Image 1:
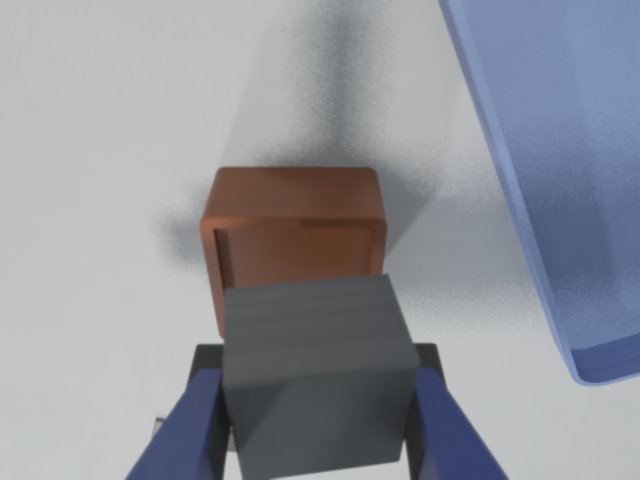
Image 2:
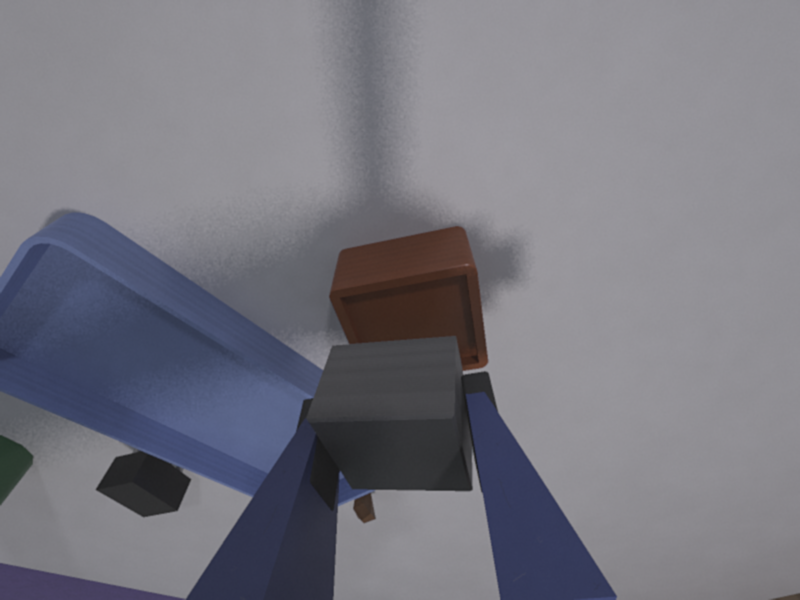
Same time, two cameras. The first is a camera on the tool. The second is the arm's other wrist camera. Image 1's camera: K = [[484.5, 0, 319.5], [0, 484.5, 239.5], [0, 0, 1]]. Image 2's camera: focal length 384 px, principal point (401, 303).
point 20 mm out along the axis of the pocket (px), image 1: (293, 338)

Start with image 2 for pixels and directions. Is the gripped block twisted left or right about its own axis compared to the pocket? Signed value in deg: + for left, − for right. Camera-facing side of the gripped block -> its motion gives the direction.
0

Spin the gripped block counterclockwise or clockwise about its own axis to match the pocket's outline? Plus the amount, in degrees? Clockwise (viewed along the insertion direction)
0°

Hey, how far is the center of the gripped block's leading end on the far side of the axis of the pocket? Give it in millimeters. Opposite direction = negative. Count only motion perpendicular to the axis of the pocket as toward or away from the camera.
3.1
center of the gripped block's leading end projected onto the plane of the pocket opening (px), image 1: (309, 281)
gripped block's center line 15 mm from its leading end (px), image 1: (315, 379)
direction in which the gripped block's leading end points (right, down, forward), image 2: [0.12, -0.64, 0.76]
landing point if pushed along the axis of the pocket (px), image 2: (405, 339)
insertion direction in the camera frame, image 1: [-0.01, -0.62, 0.78]
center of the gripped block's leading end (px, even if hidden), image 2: (405, 380)

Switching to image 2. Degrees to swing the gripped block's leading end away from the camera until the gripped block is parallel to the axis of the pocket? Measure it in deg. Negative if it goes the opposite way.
1

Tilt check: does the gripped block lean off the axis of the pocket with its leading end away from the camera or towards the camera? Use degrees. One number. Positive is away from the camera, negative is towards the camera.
-1
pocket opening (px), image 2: (414, 332)
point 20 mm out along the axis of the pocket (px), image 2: (416, 373)
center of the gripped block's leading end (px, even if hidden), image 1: (308, 333)

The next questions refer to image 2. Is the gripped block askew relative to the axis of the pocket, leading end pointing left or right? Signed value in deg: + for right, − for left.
7

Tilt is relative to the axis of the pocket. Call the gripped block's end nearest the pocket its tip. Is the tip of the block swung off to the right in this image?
Yes.
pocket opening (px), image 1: (295, 287)

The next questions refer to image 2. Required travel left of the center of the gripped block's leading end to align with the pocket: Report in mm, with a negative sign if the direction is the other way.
-3.7
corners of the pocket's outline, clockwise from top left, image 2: (339, 297), (466, 274), (479, 363), (373, 379)
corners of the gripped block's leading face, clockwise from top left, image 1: (228, 288), (383, 273), (373, 369), (243, 384)
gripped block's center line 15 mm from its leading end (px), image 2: (400, 418)

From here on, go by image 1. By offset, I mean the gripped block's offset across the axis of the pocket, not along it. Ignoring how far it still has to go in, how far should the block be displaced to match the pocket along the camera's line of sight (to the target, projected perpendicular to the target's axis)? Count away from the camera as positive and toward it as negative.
+2.6 mm

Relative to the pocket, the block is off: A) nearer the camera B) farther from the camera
A
